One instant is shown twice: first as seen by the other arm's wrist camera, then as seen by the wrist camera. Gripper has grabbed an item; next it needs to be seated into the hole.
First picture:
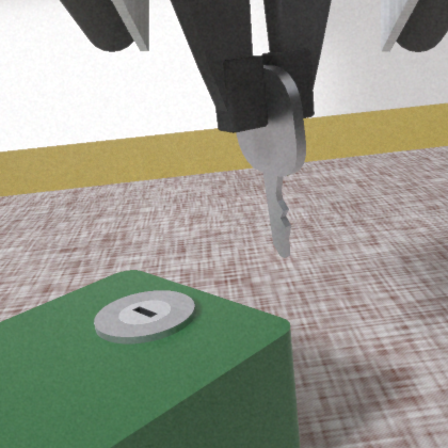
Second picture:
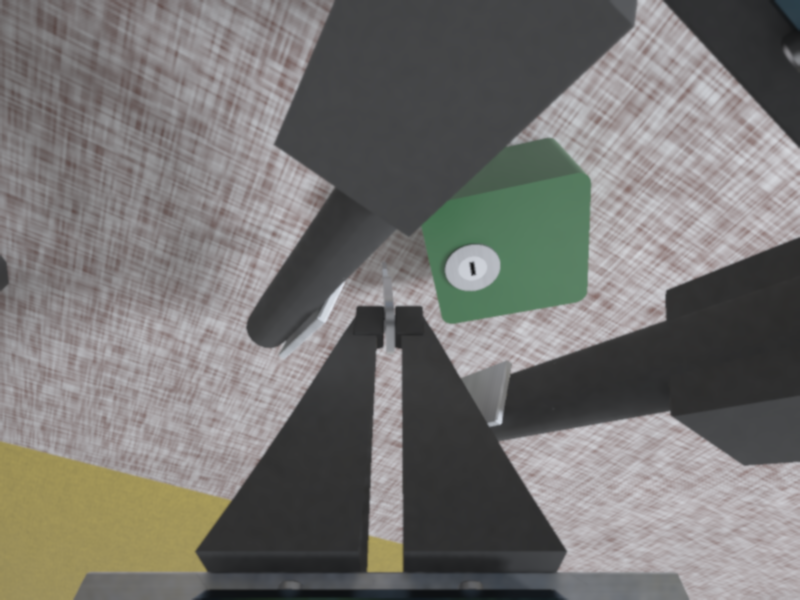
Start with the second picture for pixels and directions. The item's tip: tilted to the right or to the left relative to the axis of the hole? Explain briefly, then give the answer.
Tip at [383, 264]
50 mm back along its center line: [390, 335]
If it were straight, that would be at [380, 337]
The difference has a component of 10.0 px to the right
At about 2.71 px/mm, that's 10.0 / 2.71 = 3.7 mm
Its rear end leans asin(3.7 / 50) = 4° that way, so its tip points to the left
Answer: Left
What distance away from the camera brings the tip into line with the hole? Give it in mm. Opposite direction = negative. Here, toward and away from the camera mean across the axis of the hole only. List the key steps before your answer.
The second picture: tip at [383, 264], hole at [472, 268]
The first picture: tip at [285, 255], hole at [144, 312]
Let g be the gap along the axis, d the offset away from the second picture's camera, and s the offset to the right in the second picture
s ≈ -40.7 mm
In the second picture it looks -12.0 mm out along the axis: 0.56 g + 0.82 d + 0.14 s = -12.0
In the first picture it looks 7.9 mm out along the axis: 0.9 g + 0.38 d - 0.2 s = 7.9
Solving: g = 4.2 mm, d = -10.5 mm
Answer: +10.5
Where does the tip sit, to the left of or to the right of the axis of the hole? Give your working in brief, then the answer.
Tip at [383, 264], hole at [472, 268]
Gap along the axis ≈ 4.5 mm
Pushed straight in, it lands at [384, 258]
Its miss has a component of 87.1 px to the left
Scale that way ≈ 2.14 px/mm
Offset = 87.1 / 2.14 = 40.7 mm
Answer: Left
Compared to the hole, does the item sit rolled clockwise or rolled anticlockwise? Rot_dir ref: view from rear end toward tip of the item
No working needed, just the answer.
Clockwise
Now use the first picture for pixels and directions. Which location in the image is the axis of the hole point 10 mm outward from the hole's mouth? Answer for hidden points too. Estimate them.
[138, 276]
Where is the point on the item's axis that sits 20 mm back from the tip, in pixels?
[275, 188]
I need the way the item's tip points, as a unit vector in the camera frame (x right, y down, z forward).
[0.14, 0.88, 0.45]
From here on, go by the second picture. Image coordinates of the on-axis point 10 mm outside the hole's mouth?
[475, 280]
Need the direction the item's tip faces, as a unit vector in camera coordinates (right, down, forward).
[-0.07, -0.59, 0.80]
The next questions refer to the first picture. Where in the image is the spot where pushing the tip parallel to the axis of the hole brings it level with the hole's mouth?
[286, 270]
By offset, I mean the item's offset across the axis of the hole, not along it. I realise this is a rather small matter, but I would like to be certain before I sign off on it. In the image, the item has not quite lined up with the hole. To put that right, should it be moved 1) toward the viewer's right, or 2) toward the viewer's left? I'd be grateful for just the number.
2
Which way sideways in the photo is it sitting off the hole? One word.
right
